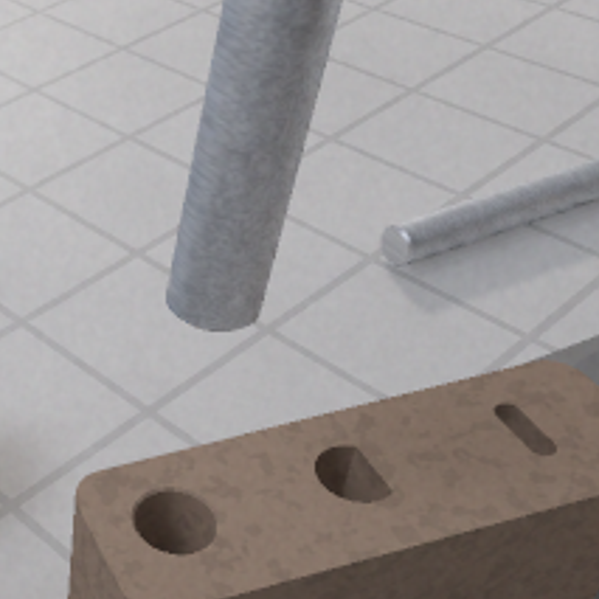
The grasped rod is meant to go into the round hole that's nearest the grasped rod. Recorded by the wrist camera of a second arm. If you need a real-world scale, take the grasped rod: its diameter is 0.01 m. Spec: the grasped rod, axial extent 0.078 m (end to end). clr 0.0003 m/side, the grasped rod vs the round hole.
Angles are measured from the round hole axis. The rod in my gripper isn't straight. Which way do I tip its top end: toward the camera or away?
Toward the camera.

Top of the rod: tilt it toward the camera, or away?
Toward

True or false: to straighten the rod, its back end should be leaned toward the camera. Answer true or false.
true

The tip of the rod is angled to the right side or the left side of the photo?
It is angled to the left side.
